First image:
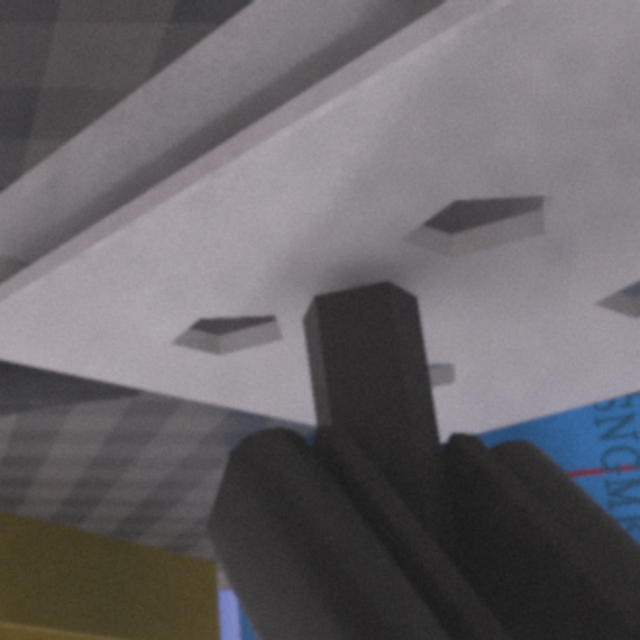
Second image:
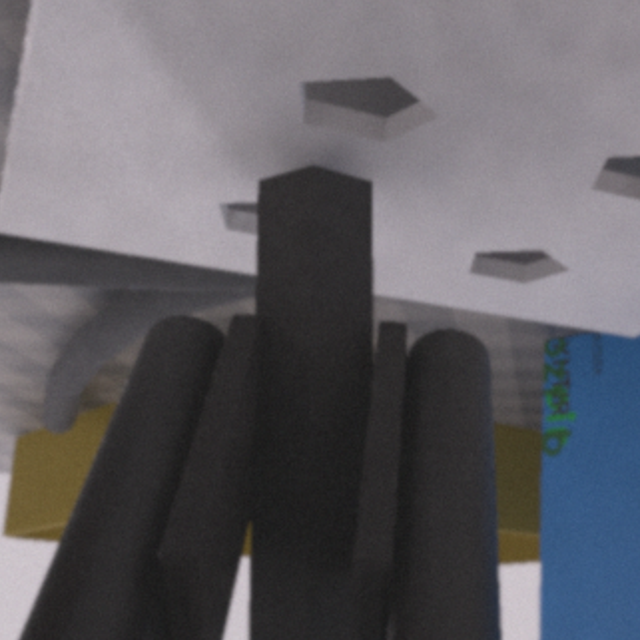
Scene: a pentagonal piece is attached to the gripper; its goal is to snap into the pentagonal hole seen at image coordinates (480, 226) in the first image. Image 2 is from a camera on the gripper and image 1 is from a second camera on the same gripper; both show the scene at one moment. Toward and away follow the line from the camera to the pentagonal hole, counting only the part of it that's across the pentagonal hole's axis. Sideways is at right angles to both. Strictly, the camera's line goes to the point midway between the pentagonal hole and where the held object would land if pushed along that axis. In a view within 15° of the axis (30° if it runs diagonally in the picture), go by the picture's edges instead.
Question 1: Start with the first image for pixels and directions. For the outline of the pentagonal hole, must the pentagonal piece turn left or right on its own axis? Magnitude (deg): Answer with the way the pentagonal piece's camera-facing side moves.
Right, 21.0°

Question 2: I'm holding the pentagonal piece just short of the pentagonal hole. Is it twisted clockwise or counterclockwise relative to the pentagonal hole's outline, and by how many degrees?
Counterclockwise, 21.0 degrees.

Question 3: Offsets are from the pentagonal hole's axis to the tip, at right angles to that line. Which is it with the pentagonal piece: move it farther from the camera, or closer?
Move it closer to the camera, 6.9 mm.

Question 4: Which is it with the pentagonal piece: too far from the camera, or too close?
Too far from the camera, 6.9 mm.

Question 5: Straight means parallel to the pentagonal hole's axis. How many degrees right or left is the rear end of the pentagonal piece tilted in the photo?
2.1° right.

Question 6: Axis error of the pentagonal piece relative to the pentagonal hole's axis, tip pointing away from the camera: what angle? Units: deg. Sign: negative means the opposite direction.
-2.7

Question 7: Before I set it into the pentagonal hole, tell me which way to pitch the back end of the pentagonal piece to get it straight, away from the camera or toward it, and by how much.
Toward the camera by 2.7°

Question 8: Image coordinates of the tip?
[356, 302]

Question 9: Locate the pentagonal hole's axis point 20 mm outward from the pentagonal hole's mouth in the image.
[513, 472]

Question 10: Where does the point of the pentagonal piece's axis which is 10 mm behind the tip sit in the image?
[372, 412]

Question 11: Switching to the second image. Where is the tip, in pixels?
[317, 187]

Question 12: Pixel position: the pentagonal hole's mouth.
[364, 109]

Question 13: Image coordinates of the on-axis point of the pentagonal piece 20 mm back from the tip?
[315, 419]

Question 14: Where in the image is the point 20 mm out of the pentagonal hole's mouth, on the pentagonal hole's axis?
[348, 361]

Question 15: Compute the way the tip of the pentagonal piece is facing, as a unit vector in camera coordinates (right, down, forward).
[-0.04, -0.97, 0.23]

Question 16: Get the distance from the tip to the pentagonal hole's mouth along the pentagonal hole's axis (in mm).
2.0 mm

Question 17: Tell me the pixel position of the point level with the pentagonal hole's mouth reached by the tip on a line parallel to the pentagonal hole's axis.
[318, 165]

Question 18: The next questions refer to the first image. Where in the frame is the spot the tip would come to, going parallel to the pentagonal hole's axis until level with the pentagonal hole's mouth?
[354, 281]

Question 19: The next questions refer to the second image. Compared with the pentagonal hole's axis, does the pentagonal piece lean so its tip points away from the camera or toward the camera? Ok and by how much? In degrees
Toward, 0.8°
